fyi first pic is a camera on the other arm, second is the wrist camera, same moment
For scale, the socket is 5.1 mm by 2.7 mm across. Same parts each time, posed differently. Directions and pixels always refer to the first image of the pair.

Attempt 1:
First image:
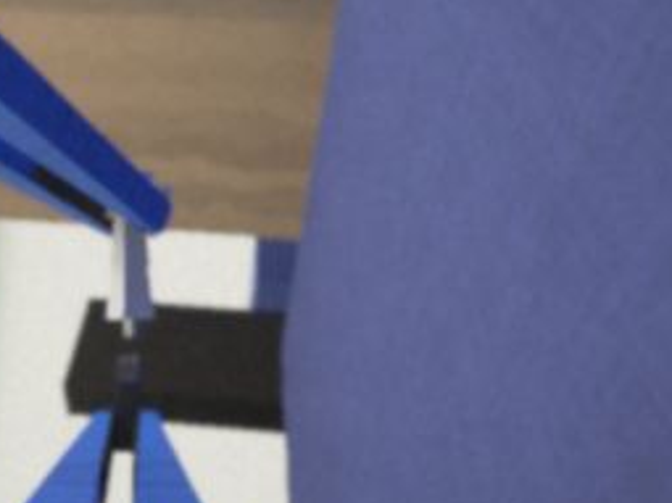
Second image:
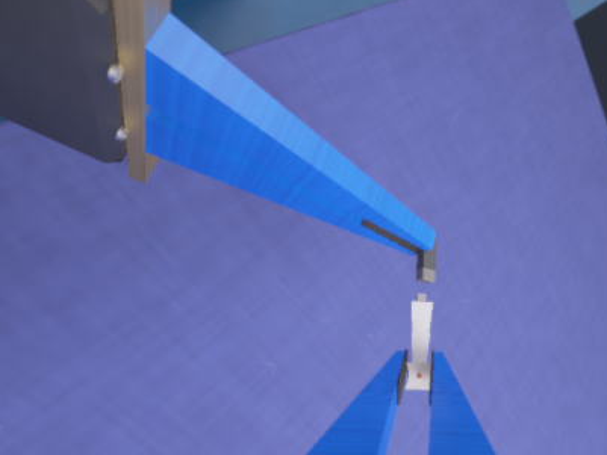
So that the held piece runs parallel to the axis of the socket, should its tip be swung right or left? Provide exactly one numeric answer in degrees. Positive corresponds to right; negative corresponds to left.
-2.1
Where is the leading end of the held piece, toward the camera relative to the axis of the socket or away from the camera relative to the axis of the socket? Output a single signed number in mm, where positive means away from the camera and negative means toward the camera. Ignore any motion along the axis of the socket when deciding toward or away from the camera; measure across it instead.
-1.7
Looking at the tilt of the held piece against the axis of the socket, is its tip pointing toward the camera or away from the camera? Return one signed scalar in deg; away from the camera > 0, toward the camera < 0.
+0.6

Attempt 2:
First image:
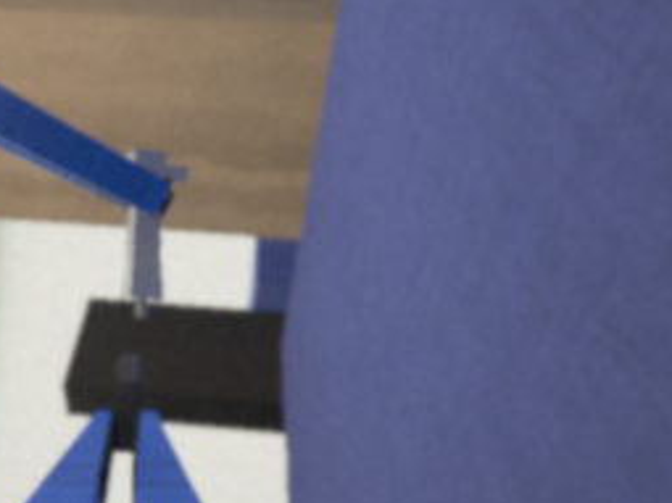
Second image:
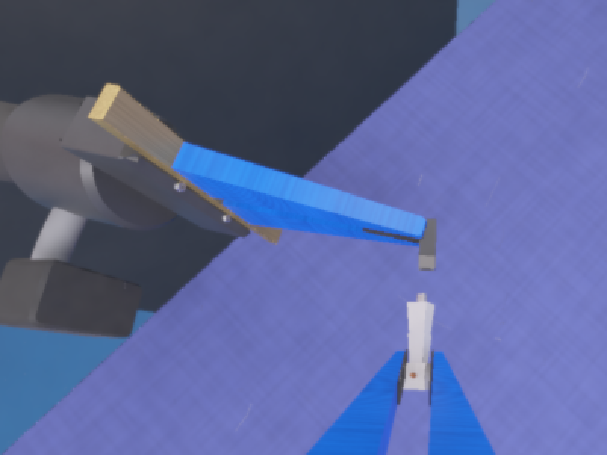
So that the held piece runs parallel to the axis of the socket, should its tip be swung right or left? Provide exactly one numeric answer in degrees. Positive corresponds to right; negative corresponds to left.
0.0
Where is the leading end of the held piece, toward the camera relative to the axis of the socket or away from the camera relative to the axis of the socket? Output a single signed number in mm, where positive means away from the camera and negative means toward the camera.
-2.6
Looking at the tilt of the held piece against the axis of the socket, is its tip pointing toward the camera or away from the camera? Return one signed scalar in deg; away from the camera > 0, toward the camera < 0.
0.0

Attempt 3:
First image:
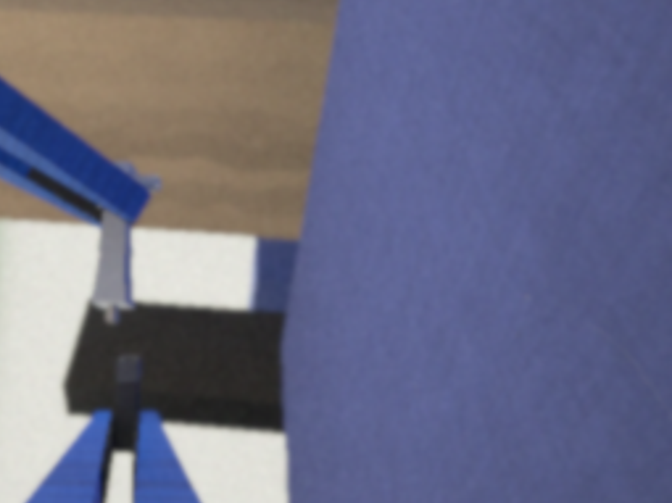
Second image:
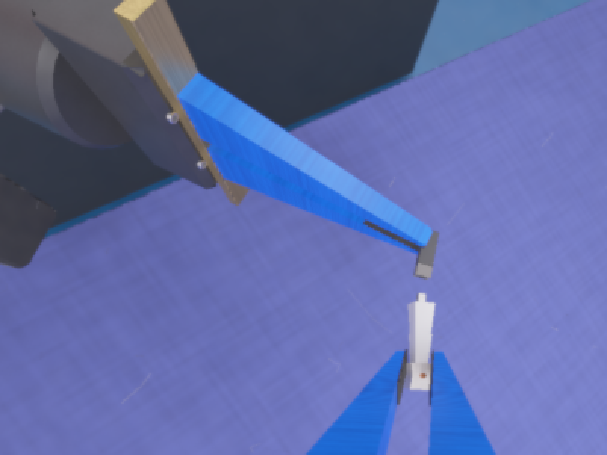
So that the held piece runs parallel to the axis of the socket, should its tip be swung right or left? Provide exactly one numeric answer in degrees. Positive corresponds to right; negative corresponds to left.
+1.3
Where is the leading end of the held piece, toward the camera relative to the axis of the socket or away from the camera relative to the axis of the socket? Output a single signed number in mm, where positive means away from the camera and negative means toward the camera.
+1.1
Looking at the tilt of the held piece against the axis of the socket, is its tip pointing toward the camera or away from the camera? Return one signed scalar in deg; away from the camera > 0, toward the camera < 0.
-9.0
